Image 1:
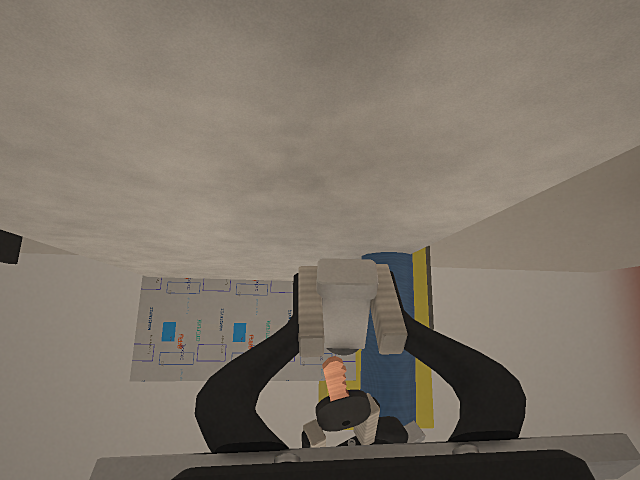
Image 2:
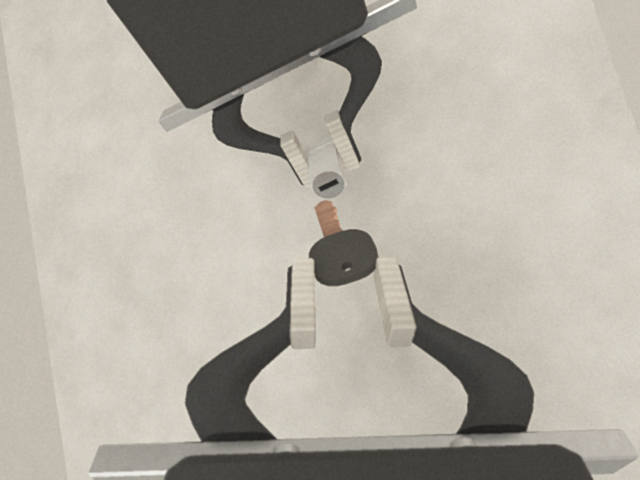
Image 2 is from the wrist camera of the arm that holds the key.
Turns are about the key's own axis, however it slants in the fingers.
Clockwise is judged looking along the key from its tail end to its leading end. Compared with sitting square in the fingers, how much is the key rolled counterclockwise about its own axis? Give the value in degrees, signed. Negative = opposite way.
+16

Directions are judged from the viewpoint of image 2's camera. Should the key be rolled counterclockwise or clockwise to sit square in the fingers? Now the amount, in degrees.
16 deg clockwise

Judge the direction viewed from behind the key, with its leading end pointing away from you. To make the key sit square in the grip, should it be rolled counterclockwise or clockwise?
Clockwise

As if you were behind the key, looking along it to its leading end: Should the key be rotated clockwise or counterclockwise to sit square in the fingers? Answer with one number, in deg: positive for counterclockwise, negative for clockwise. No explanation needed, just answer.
-16
